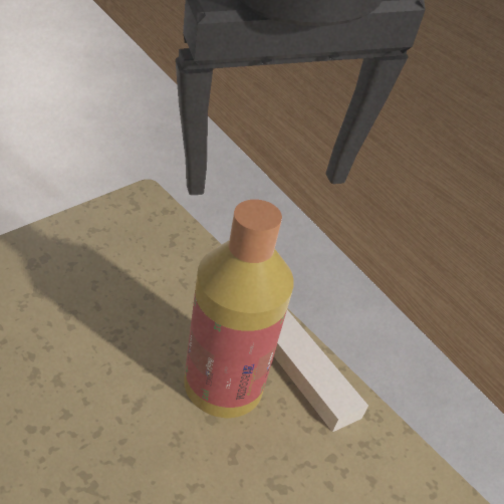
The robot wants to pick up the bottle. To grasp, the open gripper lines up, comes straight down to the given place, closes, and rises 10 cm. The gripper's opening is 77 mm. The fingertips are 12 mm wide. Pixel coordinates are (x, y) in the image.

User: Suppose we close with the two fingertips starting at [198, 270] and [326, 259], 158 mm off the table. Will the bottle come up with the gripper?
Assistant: No.
